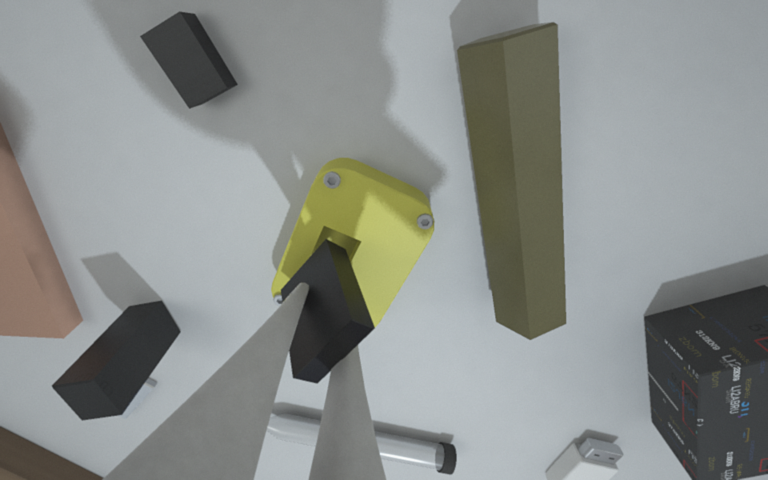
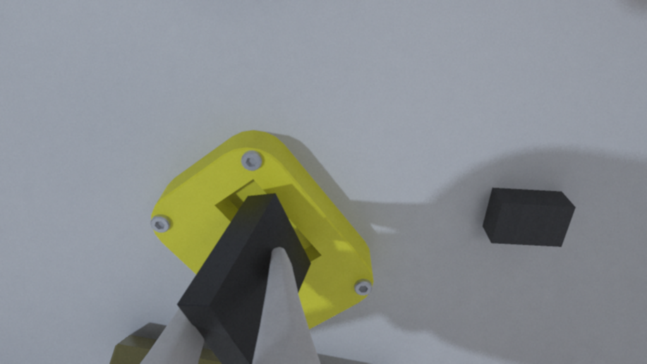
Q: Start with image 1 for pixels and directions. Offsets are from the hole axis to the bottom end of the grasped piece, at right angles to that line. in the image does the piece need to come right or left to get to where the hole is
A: right
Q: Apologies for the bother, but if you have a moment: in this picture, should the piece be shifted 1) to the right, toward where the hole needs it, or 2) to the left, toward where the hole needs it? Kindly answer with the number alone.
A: 1
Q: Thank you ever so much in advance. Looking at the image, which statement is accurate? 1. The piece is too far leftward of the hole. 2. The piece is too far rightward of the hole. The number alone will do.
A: 1
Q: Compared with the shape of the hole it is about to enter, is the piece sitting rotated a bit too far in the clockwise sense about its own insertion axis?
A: Yes
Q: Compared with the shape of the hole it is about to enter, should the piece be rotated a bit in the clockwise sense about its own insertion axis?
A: No
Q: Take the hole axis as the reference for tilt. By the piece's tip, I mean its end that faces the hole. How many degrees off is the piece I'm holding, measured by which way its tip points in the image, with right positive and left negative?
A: -20°
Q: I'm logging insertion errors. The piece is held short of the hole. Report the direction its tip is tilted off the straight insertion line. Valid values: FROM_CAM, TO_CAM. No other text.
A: TO_CAM
